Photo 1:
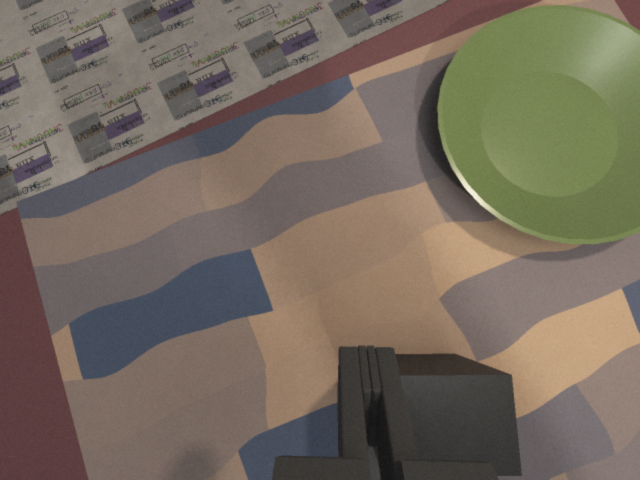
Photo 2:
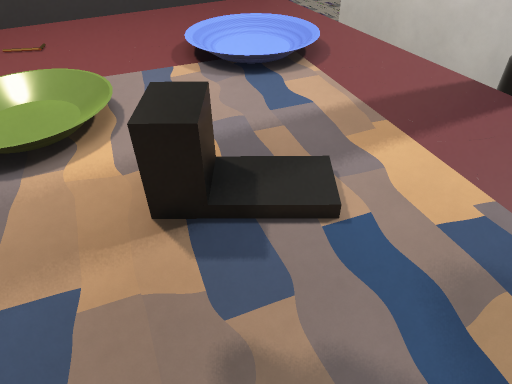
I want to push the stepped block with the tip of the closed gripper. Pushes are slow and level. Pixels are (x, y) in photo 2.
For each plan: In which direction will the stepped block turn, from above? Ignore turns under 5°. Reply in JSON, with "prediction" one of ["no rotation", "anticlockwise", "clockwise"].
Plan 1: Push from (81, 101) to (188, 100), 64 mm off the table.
{"prediction": "clockwise"}
